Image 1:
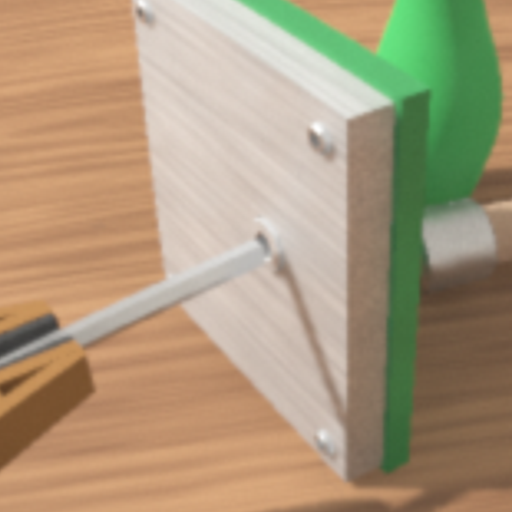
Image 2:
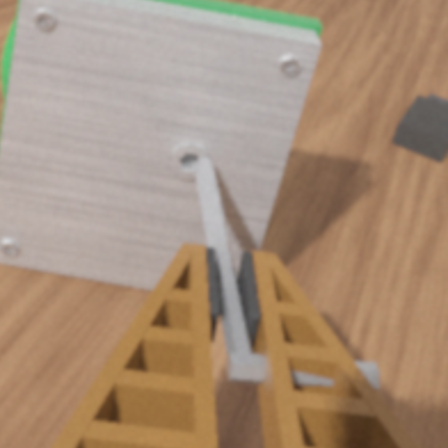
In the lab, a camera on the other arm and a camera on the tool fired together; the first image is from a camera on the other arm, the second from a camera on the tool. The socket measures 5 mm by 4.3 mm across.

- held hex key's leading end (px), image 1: (260, 251)
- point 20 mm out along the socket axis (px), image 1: (151, 292)
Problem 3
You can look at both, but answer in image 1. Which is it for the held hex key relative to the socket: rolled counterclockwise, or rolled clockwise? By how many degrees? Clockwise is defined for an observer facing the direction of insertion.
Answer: Hard to tell from this view: somewhere between 2 degrees clockwise and 27 degrees counterclockwise. A closer look or another angle would help.
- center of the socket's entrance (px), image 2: (189, 162)
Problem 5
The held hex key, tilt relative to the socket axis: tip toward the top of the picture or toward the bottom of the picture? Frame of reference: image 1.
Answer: up
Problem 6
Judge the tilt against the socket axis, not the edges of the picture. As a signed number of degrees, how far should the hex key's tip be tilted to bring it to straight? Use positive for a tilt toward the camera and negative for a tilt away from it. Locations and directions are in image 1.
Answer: +3°
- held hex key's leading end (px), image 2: (203, 163)
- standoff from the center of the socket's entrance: 2.2 mm
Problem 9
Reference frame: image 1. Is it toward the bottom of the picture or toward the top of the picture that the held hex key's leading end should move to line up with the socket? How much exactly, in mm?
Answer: up, 0.6 mm
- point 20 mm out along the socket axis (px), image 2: (193, 214)
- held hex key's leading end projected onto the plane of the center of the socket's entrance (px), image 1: (272, 246)
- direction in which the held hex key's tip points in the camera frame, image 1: [0.78, -0.46, 0.43]
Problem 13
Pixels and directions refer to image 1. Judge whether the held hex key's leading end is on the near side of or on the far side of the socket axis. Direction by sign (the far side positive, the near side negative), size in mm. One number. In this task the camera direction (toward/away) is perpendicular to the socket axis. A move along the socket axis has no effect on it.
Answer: -3.0
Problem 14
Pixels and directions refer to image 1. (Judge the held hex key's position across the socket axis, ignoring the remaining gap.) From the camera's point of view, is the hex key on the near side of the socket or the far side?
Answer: The near side.
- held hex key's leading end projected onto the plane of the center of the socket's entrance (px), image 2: (202, 158)
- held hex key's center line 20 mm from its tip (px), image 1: (149, 303)
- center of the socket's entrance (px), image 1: (263, 246)
